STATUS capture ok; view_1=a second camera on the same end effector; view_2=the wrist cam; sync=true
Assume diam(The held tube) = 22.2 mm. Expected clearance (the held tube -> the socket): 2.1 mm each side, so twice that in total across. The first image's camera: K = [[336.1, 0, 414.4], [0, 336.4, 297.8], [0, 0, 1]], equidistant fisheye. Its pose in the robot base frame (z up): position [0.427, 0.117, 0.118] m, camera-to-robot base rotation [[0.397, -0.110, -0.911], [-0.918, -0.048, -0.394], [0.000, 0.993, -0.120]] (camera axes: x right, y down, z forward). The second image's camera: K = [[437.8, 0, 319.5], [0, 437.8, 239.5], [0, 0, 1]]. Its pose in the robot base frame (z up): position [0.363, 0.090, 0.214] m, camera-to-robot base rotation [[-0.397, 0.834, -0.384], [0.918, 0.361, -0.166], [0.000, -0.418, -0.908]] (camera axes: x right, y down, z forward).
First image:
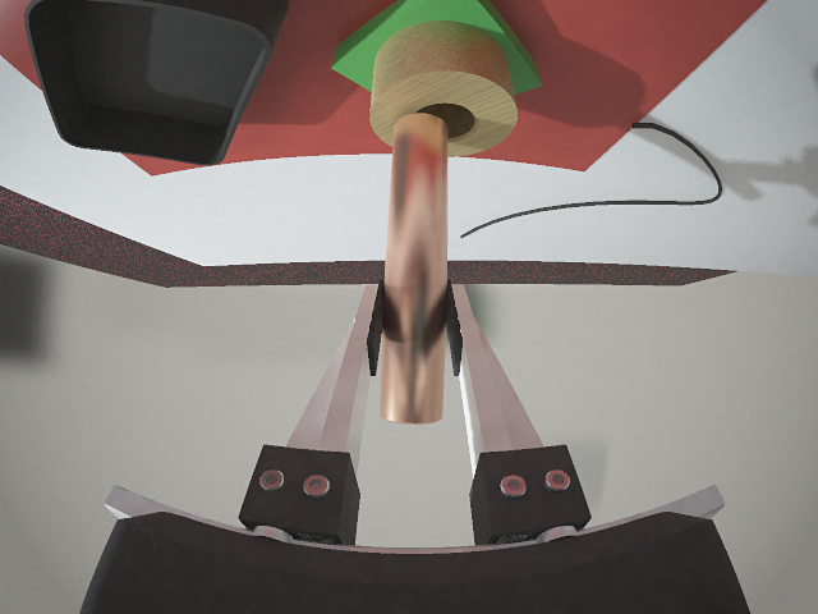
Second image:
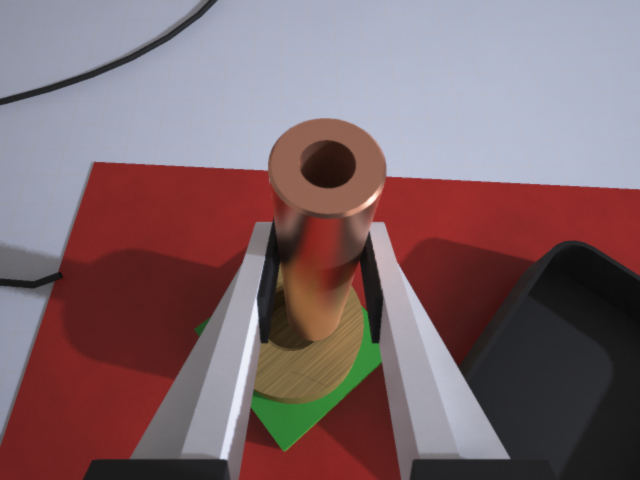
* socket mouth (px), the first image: (444, 124)
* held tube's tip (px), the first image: (421, 129)
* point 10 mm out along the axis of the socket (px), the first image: (444, 143)
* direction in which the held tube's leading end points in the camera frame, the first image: [0.04, -0.99, 0.14]
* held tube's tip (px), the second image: (313, 314)
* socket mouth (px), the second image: (291, 316)
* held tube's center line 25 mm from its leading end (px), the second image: (315, 297)
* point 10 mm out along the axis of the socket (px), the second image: (289, 310)
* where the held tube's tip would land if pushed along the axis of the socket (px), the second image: (313, 315)
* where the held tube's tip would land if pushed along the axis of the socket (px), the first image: (421, 124)
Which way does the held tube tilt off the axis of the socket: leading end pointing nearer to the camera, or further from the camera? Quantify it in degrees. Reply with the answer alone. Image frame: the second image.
1° further
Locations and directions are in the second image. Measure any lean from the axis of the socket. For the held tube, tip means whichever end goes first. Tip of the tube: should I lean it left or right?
Right.
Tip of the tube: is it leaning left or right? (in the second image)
Left.
